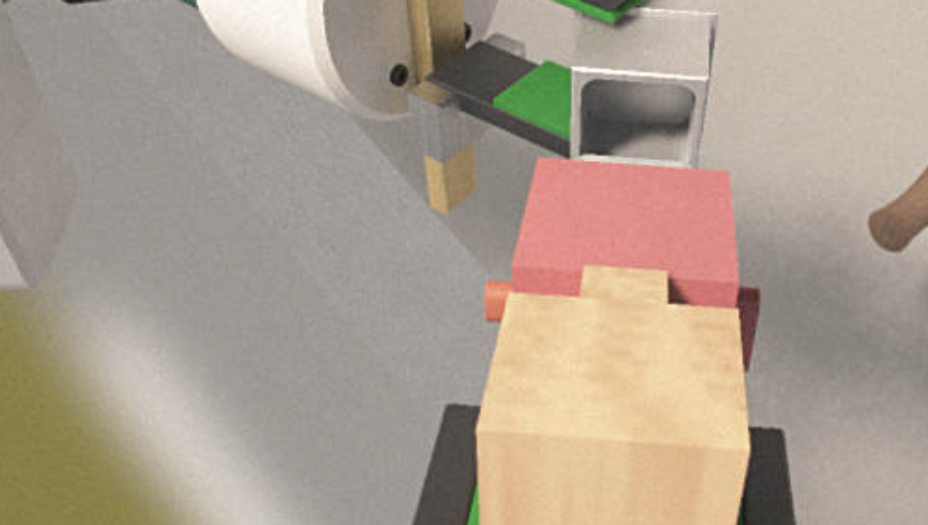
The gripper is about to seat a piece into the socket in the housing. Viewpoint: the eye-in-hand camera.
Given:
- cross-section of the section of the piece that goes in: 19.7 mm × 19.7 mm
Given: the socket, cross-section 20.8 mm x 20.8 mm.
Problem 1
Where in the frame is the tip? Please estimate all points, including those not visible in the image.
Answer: x=631, y=197
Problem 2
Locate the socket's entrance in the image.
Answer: x=635, y=131
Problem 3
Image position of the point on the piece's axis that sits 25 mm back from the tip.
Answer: x=624, y=279
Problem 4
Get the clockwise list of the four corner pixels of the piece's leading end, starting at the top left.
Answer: x=590, y=155, x=677, y=161, x=669, y=237, x=587, y=231
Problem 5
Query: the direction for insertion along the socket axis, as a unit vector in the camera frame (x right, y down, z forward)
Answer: [0.08, -0.76, 0.65]
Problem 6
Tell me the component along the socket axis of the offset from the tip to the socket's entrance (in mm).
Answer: 24.8 mm
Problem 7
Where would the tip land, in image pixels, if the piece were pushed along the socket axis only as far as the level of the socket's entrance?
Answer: x=639, y=111
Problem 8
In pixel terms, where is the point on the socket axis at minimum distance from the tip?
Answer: x=627, y=217
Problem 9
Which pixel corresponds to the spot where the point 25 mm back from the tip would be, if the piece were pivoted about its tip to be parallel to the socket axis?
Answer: x=621, y=302
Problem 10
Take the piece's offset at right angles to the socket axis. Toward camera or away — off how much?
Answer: 4.3 mm toward the camera.
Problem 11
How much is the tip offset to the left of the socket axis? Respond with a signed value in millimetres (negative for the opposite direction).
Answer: -0.3
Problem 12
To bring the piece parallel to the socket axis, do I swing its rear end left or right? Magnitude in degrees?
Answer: left, 1°
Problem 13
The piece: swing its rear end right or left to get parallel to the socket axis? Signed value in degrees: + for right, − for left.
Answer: -1
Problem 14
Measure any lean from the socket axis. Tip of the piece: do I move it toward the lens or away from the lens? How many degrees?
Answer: Toward the lens, 10°
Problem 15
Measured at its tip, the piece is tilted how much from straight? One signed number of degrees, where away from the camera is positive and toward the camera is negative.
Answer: +10°
